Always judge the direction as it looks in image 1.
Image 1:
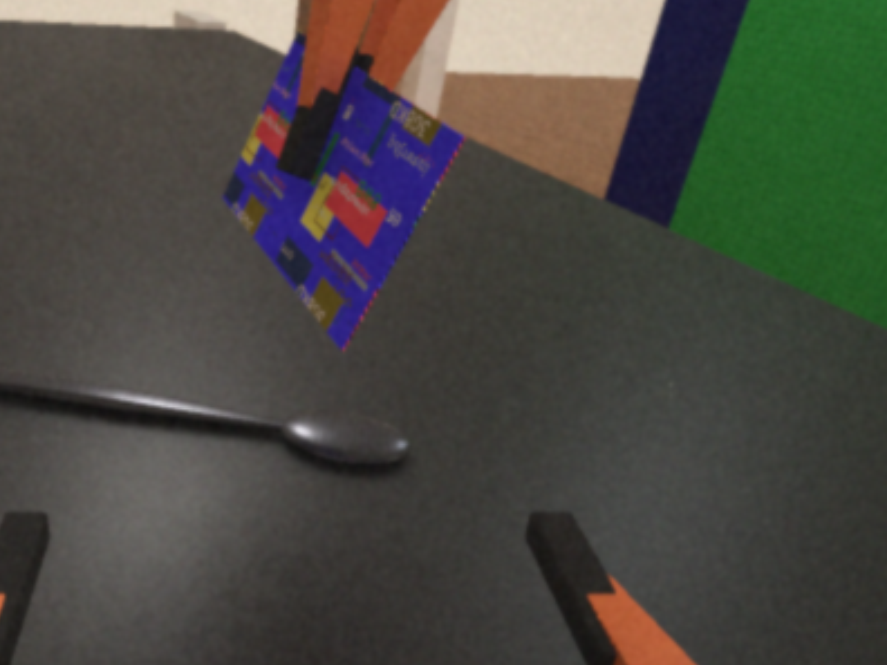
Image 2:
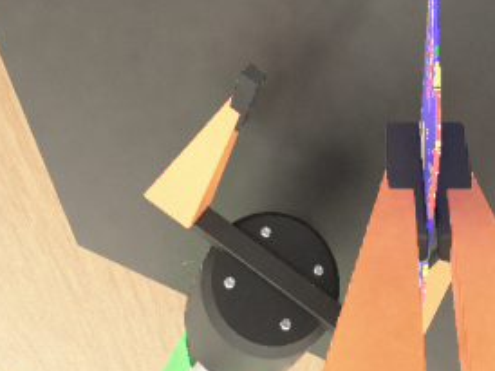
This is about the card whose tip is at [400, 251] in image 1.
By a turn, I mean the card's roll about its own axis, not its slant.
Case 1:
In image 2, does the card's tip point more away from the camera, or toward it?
Away

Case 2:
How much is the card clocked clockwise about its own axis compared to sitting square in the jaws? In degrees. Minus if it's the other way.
-3

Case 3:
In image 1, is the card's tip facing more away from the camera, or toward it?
Toward
